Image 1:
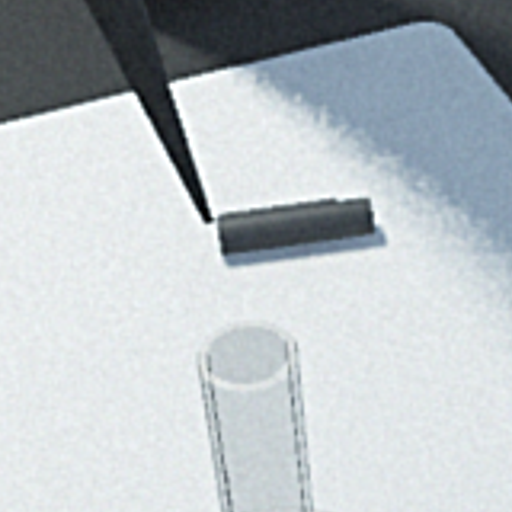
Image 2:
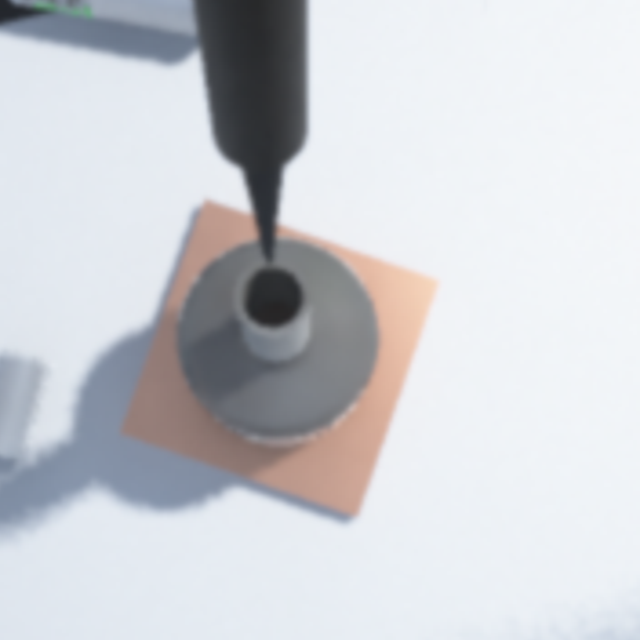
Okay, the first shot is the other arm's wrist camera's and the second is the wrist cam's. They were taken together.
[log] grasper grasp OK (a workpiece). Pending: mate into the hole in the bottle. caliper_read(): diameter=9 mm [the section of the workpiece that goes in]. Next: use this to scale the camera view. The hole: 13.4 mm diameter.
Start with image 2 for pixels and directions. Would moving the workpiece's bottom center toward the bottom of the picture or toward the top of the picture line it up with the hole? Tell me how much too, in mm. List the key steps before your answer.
Bottom at [269, 259], hole at [272, 297]
Gap along the axis ≈ 27.8 mm
Pushed straight in, it lands at [272, 282]
Its miss has a component of 14.8 px toward the top of the picture
Scale that way ≈ 4.64 px/mm
Offset = 14.8 / 4.64 = 3.2 mm
Answer: 3.2 mm down
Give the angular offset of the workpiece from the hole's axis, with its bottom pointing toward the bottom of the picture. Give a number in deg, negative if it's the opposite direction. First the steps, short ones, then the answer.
Bottom at [269, 259]
50 mm back along its center line: [260, 138]
If it were straight, that would be at [261, 202]
The difference has a component of 65.9 px toward the top of the picture
At about 6.32 px/mm, that's 65.9 / 6.32 = 10.4 mm
Its top leans asin(10.4 / 50) = 12° that way, so its bottom points toward the bottom of the picture
Answer: 12
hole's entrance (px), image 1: [247, 354]
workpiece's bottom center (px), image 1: [208, 221]
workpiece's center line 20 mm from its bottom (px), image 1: [163, 115]
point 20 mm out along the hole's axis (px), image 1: [235, 259]
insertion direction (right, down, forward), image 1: [0.08, 0.76, 0.65]
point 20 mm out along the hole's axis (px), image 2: [270, 282]
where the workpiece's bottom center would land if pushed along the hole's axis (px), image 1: [227, 356]
